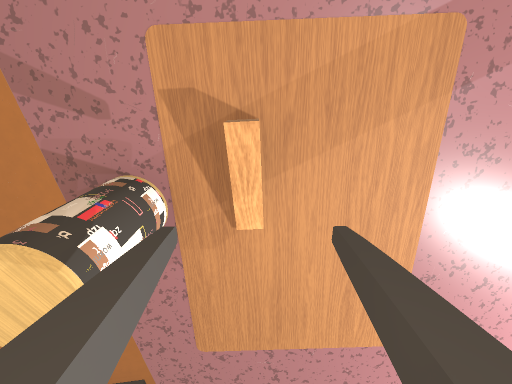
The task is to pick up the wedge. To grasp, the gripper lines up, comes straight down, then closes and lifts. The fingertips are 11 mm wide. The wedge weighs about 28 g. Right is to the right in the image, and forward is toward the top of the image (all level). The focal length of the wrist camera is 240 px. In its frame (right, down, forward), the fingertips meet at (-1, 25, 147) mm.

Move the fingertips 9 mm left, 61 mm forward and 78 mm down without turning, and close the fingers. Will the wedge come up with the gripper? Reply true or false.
true
